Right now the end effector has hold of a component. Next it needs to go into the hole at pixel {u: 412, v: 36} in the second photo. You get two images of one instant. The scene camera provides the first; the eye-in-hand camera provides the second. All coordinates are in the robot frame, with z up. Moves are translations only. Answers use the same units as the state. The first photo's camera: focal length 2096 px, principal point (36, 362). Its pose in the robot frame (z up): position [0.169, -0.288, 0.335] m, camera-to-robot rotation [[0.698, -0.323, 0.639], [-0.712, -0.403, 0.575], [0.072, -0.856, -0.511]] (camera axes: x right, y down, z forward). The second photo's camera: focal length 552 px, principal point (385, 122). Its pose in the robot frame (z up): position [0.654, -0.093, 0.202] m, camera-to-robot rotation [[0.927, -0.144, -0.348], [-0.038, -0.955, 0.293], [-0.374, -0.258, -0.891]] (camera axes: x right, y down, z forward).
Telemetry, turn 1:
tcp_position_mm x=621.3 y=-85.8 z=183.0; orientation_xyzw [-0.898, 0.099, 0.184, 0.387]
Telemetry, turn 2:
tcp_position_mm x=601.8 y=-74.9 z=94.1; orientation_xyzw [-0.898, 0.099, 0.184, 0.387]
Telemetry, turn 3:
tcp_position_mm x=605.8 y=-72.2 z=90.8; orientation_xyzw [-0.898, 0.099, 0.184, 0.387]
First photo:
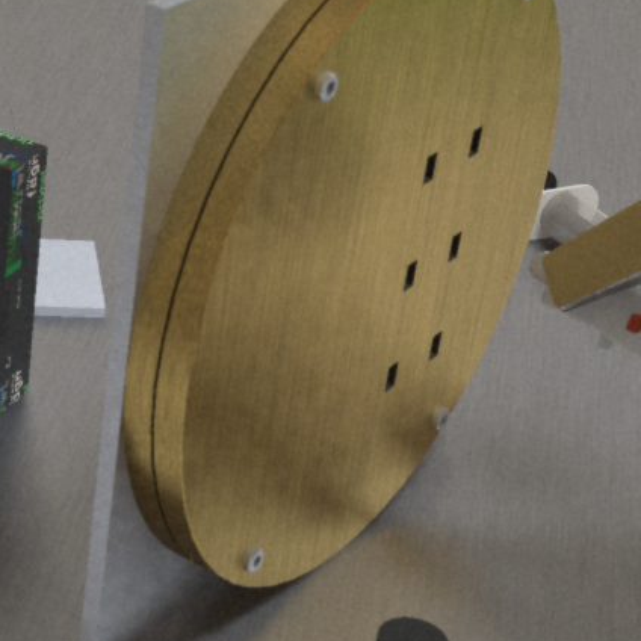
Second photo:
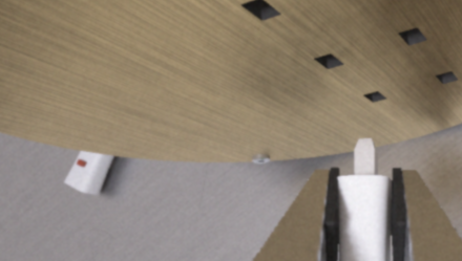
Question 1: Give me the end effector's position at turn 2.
x=601.8 y=-74.9 z=94.1
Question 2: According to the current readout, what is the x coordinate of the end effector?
605.8
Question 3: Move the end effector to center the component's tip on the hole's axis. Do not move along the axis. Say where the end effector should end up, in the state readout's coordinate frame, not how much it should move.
x=616.8 y=-71.2 z=79.9
